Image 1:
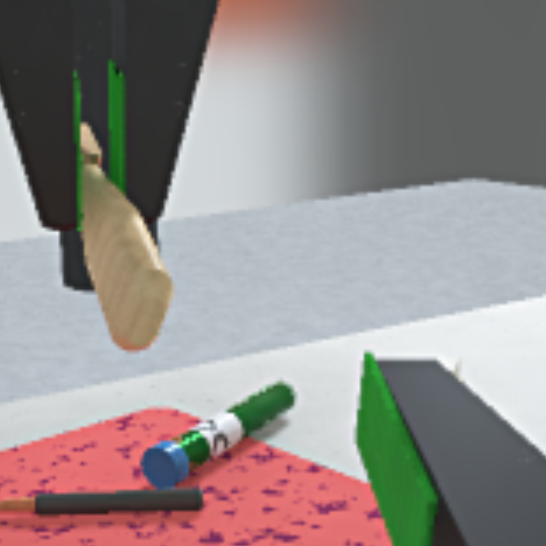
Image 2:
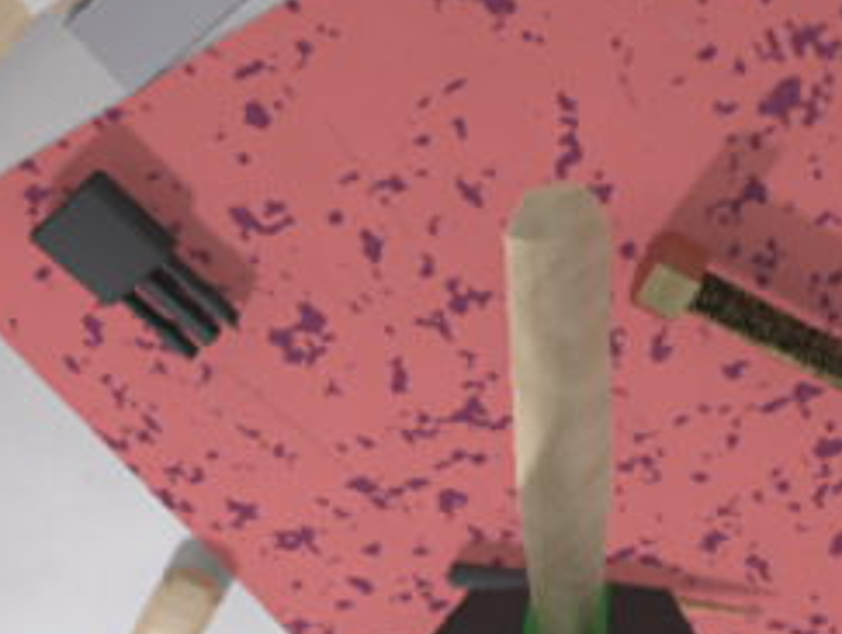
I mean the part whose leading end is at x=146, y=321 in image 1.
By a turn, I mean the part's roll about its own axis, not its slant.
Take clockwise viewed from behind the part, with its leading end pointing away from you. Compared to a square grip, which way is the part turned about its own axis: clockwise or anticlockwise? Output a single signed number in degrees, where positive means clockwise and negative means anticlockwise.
-19

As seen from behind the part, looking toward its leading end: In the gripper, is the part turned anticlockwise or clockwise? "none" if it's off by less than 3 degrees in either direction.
Anticlockwise

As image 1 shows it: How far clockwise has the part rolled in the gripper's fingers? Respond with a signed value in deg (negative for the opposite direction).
19

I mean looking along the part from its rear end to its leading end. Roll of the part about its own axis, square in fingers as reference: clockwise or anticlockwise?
Anticlockwise
